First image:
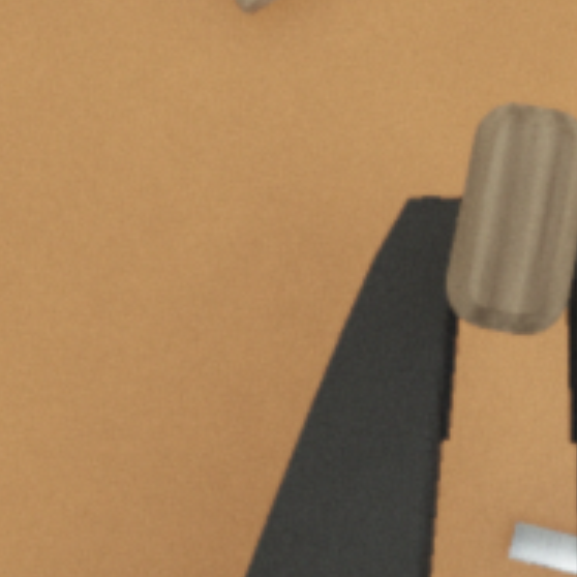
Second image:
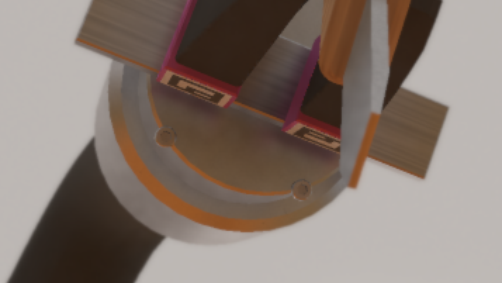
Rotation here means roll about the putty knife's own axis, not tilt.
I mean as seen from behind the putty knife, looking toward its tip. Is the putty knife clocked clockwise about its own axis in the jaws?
Yes
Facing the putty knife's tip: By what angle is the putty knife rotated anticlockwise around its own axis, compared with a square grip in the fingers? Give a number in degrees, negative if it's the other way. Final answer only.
9
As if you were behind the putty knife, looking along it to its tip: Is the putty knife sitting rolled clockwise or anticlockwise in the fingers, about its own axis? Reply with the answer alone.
Clockwise
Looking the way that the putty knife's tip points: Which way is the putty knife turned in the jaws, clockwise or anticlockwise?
Clockwise
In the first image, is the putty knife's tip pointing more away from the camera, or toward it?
Away
